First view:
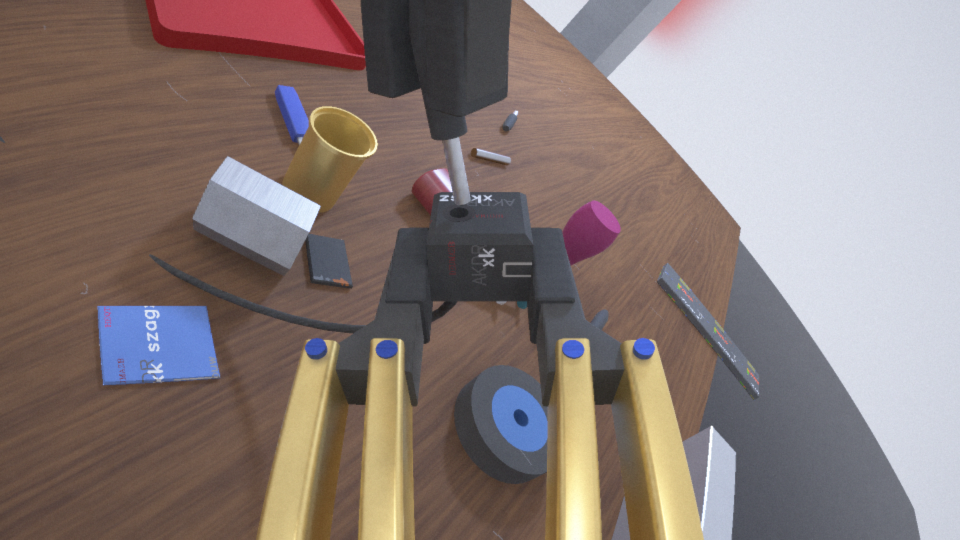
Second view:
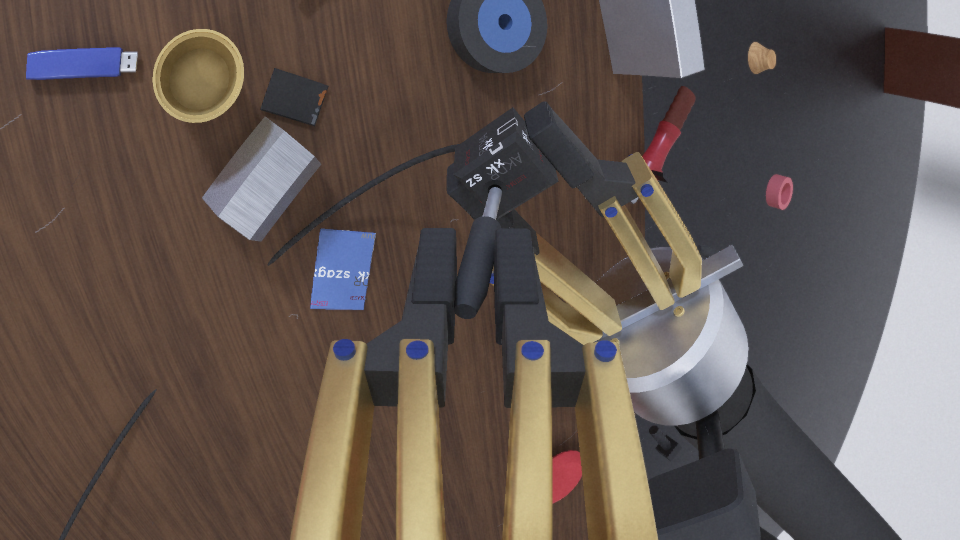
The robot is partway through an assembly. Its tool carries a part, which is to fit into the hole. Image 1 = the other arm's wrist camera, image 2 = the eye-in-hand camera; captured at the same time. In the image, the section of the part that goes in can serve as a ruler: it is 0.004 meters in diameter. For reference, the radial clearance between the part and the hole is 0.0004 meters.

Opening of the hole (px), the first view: (459, 212)
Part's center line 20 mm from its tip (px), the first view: (447, 125)

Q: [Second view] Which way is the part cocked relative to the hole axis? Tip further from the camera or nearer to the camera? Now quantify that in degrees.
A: Nearer, 1°
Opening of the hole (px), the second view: (494, 190)
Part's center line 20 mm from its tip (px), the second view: (485, 232)
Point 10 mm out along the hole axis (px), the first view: (458, 176)

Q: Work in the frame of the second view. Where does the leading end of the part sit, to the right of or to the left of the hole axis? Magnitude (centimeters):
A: Right, 0.04 cm
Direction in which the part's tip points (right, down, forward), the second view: [0.17, -0.69, 0.70]
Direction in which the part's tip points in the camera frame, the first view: [0.16, 0.82, 0.55]
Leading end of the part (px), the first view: (463, 203)
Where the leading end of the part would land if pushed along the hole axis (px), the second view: (495, 187)

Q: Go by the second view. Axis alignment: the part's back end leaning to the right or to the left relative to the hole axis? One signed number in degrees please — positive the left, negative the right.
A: 10
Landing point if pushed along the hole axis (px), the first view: (463, 211)
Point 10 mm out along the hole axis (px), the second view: (495, 209)
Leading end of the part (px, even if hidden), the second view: (496, 191)

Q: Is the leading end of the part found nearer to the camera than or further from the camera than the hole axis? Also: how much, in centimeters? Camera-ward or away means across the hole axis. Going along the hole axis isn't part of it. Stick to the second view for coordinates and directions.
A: Nearer, 0.12 cm
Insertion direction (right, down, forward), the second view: [0.00, -0.68, 0.74]

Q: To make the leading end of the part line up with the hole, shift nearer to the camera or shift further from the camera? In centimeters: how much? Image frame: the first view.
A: Nearer, 0.07 cm
